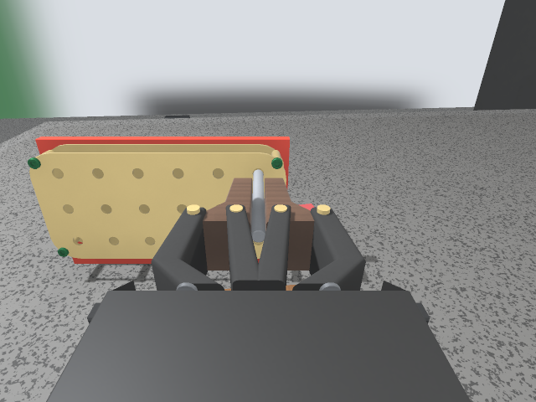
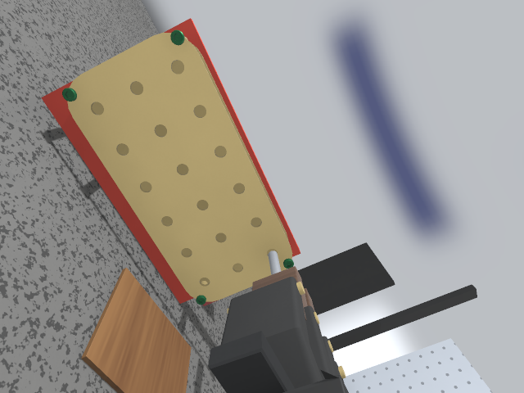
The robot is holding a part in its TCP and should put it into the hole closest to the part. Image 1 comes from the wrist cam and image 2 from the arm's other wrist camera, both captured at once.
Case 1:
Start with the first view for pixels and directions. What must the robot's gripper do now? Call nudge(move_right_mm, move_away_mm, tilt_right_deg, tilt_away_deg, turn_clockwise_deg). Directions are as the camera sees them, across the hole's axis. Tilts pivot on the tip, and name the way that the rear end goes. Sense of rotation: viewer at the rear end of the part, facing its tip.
nudge(0.0, 0.3, 0, 0, 0)
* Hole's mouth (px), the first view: (258, 173)
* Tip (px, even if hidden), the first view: (258, 174)
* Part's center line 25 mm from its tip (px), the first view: (258, 192)
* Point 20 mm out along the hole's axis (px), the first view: (258, 187)
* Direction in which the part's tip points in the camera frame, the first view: [0.00, -0.45, 0.89]
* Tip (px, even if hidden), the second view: (272, 254)
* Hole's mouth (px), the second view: (272, 253)
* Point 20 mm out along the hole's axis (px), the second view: (275, 272)
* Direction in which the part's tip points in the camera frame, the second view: [-0.04, -0.35, 0.93]
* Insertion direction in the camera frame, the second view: [-0.04, -0.35, 0.94]
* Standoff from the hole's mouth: 0.0015 m
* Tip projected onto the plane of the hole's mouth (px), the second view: (272, 253)
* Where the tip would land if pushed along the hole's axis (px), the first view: (258, 173)
